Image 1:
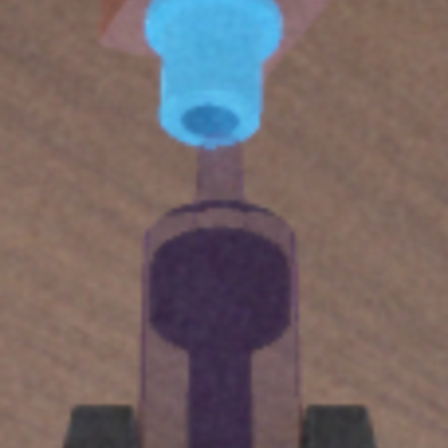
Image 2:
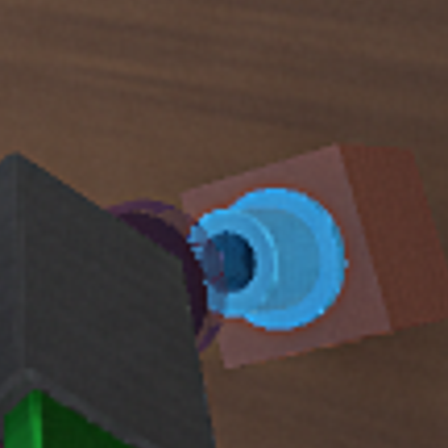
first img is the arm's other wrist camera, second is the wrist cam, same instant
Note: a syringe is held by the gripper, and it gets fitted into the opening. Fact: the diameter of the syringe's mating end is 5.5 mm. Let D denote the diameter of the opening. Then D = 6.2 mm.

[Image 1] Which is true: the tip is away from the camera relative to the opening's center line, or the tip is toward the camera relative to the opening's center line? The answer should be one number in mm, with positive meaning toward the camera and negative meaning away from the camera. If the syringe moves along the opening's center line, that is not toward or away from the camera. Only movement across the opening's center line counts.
-1.0
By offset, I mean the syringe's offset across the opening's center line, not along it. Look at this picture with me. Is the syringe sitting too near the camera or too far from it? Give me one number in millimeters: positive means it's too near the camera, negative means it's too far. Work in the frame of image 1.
-1.0 mm
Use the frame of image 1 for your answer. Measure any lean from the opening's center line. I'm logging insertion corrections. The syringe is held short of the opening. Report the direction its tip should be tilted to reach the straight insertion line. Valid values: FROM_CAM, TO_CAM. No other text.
TO_CAM
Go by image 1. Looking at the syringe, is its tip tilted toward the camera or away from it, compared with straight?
away
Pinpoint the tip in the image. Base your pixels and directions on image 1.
[220, 145]
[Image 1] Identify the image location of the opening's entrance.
[209, 121]
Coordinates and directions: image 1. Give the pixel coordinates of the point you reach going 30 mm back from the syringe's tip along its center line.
[220, 384]
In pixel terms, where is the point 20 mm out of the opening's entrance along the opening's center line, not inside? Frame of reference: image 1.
[203, 286]
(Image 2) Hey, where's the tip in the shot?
[204, 262]
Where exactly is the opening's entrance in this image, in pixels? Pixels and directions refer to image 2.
[228, 262]
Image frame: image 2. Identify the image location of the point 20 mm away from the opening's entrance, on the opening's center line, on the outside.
[134, 270]
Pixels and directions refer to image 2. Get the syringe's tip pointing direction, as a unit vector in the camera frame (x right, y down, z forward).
[0.52, 0.02, 0.85]
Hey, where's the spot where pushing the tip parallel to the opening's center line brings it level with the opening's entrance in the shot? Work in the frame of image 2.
[214, 261]
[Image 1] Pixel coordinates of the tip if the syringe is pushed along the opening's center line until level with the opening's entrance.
[220, 126]
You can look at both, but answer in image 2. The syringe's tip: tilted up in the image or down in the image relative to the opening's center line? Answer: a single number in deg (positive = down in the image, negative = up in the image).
-7
